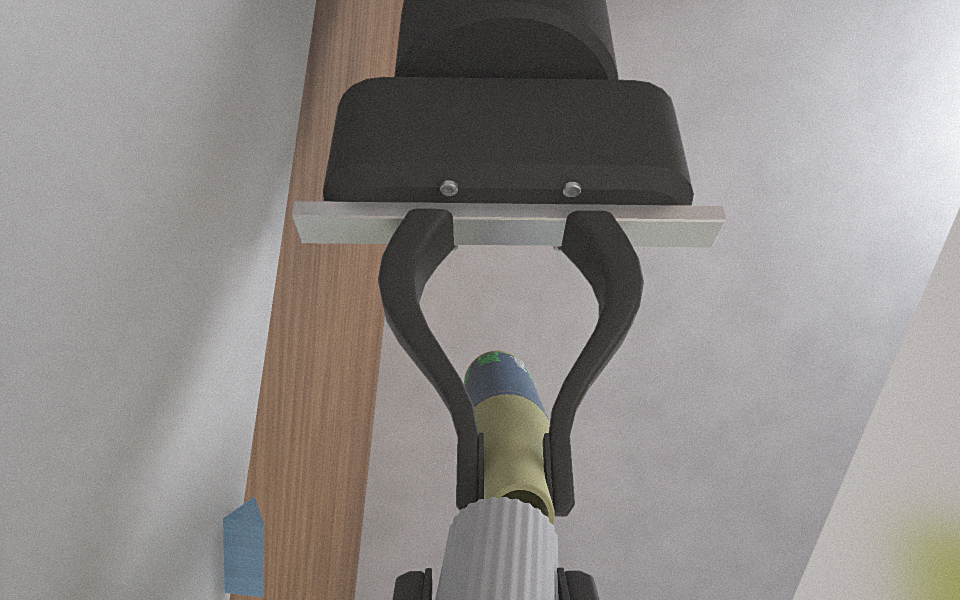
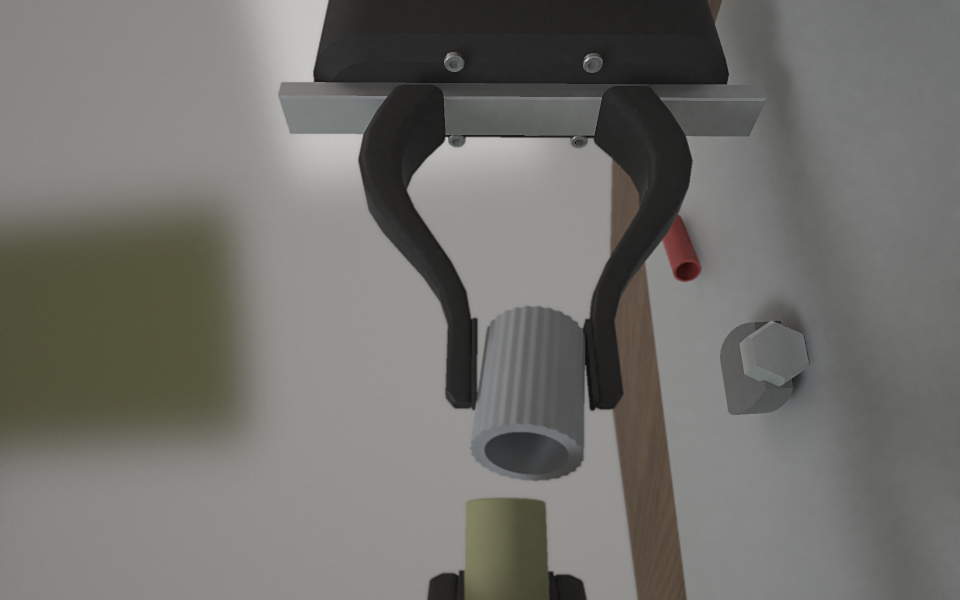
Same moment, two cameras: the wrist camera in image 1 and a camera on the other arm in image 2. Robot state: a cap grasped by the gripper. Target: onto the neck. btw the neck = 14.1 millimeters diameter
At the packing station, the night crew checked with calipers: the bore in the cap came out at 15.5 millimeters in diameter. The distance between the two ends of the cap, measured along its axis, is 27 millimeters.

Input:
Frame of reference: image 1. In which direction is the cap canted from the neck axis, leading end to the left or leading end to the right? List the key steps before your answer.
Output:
Leading end at (502, 540)
10 mm back along its center line: (498, 582)
If it were straight, that would be at (505, 566)
The difference has a component of 8.9 px to the left
At about 5.71 px/mm, that's 8.9 / 5.71 = 1.6 mm
Its back end leans asin(1.6 / 10) = 9° that way, so its leading end points to the right
Answer: Right
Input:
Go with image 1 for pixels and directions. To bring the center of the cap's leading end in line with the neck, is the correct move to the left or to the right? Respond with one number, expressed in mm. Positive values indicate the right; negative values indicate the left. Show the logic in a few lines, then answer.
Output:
Leading end at (502, 540), neck at (520, 517)
Gap along the axis ≈ 8.5 mm
Pushed straight on, it lands at (500, 520)
Its miss has a component of 19.5 px to the left
Scale that way ≈ 4.93 px/mm
Offset = 19.5 / 4.93 = 4.0 mm
Answer: 4.0
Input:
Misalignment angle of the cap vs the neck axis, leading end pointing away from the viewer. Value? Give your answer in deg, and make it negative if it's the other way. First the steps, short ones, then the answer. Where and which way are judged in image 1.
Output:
If it were straight, the cap would be seen about 26° from end-on
It's seen about 44° from end-on
Its back end leans 44 - 26 = 18° away from the viewer, so its leading end points toward the viewer
Answer: -18
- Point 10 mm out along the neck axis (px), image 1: (524, 540)
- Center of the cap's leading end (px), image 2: (526, 454)
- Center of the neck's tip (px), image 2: (505, 502)
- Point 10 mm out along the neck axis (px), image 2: (505, 445)
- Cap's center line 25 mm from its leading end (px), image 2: (534, 346)
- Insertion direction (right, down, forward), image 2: [0.00, 0.92, -0.40]
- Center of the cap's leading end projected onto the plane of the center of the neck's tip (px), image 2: (527, 502)
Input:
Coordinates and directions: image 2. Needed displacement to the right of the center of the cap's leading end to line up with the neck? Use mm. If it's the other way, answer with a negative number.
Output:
-3.9
